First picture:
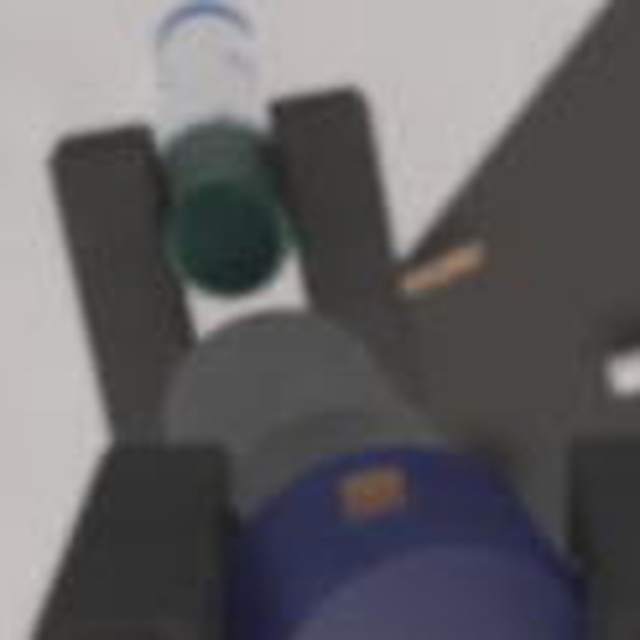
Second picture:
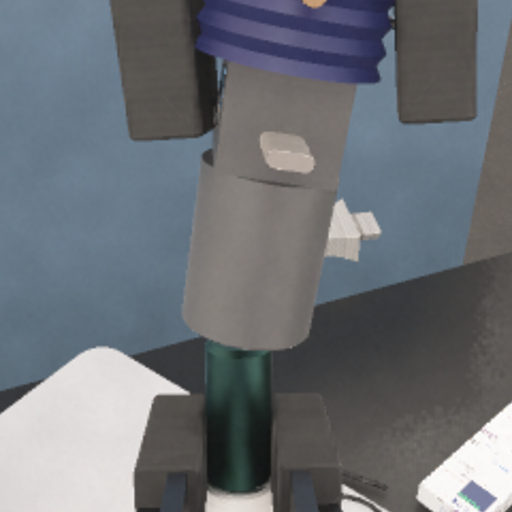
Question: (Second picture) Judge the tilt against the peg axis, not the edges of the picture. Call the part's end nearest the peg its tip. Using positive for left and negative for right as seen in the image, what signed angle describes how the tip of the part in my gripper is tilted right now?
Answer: 8°
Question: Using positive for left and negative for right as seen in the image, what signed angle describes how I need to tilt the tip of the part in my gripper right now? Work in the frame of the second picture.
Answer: -8°
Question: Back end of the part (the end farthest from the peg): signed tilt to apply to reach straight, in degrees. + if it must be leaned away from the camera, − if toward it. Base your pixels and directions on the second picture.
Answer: 4°
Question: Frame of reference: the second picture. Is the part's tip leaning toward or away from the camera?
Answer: It's leaning away from the camera.
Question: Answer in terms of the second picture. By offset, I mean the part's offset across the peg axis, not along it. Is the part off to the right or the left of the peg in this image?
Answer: The right
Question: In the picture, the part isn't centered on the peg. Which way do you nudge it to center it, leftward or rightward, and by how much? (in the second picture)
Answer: Leftward, 1 mm
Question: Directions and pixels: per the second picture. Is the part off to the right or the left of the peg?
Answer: It's off to the right.
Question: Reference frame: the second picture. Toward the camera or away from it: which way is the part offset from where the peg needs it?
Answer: Toward
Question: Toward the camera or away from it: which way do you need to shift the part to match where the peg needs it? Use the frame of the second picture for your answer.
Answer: Away
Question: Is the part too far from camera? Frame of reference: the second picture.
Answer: No
